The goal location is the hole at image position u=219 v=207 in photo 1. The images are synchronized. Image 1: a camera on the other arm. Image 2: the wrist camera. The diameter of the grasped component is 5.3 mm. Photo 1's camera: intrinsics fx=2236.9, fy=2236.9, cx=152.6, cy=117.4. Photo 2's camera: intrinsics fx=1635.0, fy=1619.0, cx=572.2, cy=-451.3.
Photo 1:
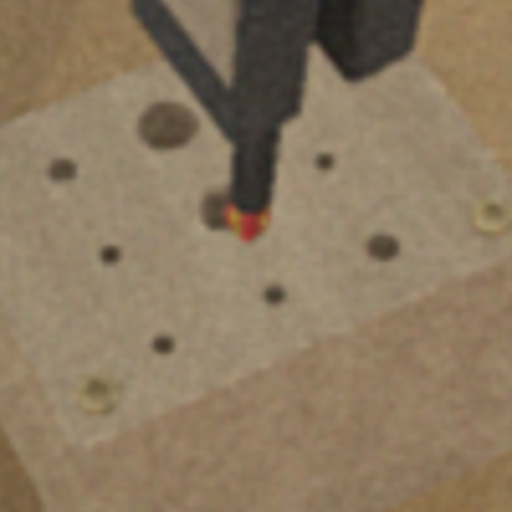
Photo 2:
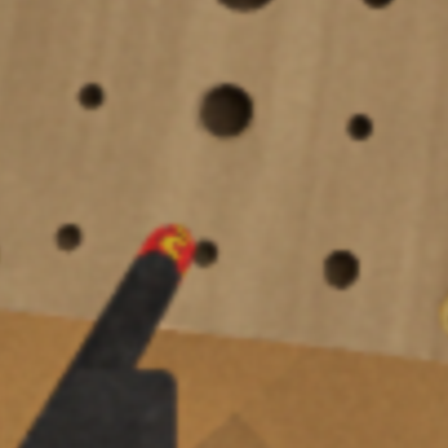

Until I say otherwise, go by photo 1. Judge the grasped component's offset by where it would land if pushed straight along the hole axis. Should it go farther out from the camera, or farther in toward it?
Farther out from the camera, 11.1 mm.
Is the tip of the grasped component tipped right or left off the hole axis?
left
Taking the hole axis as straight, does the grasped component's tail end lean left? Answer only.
no
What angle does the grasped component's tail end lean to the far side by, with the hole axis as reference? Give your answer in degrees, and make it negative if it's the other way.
-9
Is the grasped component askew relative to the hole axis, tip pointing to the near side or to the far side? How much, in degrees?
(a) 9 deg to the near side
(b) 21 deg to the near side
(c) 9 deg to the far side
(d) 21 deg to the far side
c
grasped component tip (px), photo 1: [246, 231]
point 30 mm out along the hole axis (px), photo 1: [206, 55]
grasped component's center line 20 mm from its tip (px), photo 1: [255, 150]
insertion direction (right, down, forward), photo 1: [0.07, 0.62, 0.78]
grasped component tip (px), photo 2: [176, 238]
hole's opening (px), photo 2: [225, 112]
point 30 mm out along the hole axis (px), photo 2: [161, 164]
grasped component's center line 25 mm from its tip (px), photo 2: [109, 354]
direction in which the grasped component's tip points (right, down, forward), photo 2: [0.00, 0.00, 1.00]
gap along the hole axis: 0.0099 m
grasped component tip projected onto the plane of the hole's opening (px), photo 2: [197, 216]
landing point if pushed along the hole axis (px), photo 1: [249, 277]
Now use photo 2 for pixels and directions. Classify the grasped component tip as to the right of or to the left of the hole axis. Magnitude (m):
left, 0.0028 m
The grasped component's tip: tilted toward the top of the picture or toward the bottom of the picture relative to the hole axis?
up
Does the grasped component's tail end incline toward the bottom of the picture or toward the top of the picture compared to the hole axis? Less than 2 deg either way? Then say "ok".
down
